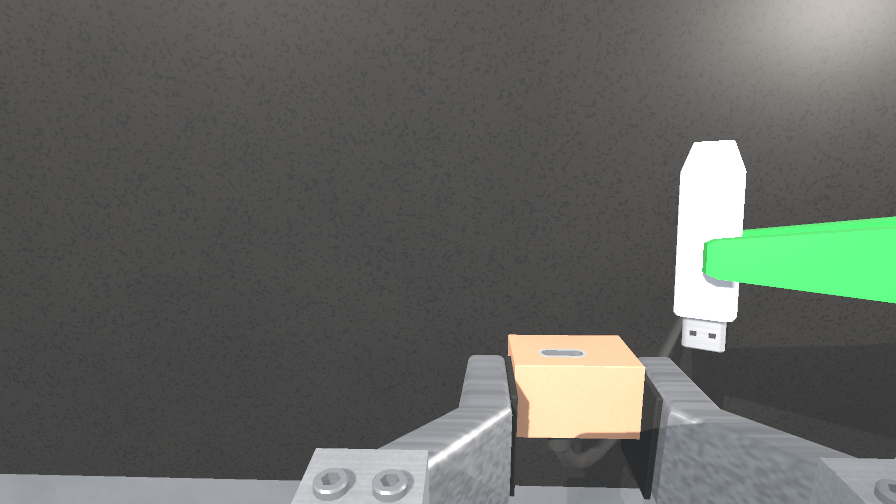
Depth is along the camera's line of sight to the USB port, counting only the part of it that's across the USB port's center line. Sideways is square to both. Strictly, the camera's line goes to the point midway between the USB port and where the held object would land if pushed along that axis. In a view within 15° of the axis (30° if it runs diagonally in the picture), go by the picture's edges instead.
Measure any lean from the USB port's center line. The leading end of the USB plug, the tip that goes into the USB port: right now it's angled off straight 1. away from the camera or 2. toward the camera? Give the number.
2
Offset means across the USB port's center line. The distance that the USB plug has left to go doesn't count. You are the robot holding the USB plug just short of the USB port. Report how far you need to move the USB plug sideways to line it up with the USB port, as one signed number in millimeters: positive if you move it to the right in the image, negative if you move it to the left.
-27.9 mm
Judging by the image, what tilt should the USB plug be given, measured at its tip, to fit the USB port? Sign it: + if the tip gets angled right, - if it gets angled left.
-2°
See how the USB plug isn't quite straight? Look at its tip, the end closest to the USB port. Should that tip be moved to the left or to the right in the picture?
Left
